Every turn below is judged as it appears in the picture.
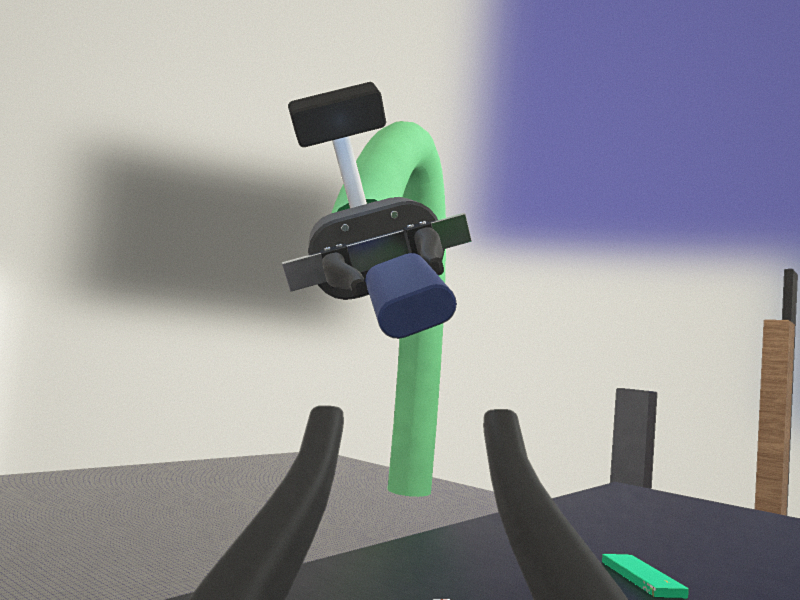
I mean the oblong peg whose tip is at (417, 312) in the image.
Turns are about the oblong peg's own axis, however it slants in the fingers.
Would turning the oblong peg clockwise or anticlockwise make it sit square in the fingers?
clockwise
